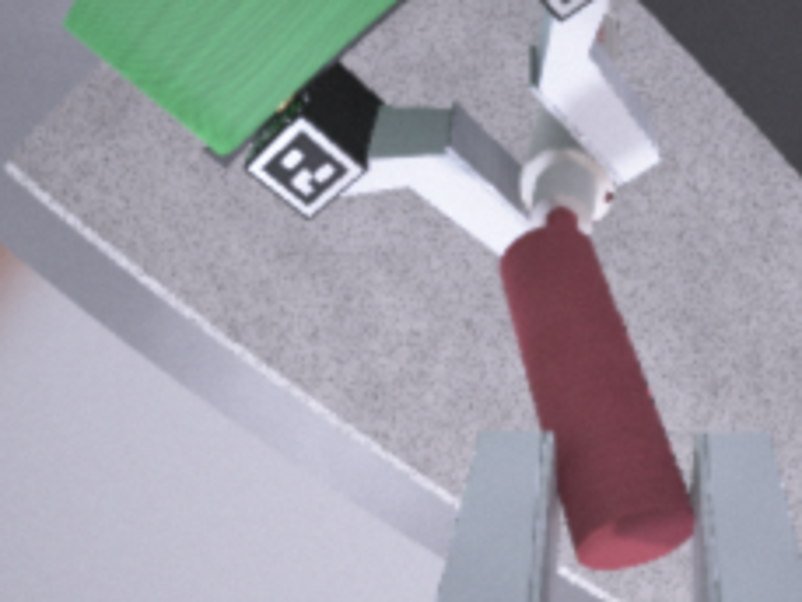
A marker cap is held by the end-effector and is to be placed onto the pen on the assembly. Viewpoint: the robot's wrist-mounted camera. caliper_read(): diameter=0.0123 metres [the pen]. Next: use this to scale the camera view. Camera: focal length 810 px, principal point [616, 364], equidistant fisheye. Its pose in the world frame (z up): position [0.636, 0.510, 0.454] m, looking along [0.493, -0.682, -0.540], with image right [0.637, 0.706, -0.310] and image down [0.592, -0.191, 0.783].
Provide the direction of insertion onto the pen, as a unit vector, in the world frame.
[0.00, -0.39, -0.92]

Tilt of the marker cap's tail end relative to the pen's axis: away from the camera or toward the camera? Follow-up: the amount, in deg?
Away, 9°

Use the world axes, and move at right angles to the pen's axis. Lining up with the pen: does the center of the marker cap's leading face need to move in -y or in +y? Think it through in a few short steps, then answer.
Move right ≈ 1.5 mm, along [0.76, 0.60, -0.25]
Move away from the camera ≈ -0.3 mm, along [0.65, -0.70, 0.29]
y: 1.5 × 0.6 + -0.3 × -0.7 = 1.1 mm
So: +y

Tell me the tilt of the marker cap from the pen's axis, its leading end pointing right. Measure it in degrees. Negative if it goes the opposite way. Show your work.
Leading end at [546, 260]
50 mm back along its center line: [632, 526]
If it were straight, that would be at [513, 493]
The difference has a component of 126.6 px right
At about 8.08 px/mm, that's 126.6 / 8.08 = 15.7 mm
Its tail end leans asin(15.7 / 50) = 18° that way, so its leading end points left
So: -18

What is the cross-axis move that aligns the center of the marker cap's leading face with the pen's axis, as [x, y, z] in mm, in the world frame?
[1.0, 1.1, -0.5]
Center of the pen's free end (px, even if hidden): [558, 244]
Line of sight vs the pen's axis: 32°
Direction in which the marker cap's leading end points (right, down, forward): [-0.27, -0.76, 0.59]
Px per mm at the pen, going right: 5.9
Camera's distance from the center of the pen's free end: 13.8 cm
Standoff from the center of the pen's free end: 4.8 mm
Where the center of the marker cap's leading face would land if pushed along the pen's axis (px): [549, 244]
